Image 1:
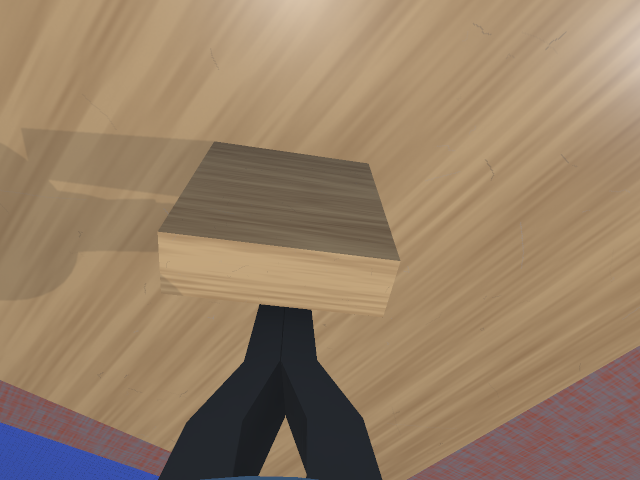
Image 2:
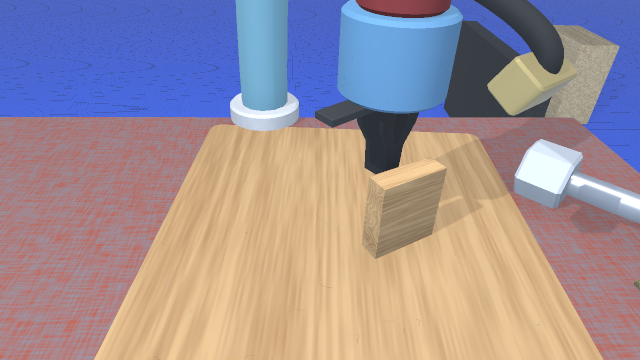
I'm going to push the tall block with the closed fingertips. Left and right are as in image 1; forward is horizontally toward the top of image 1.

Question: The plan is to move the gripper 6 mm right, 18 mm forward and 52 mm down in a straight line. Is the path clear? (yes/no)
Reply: no
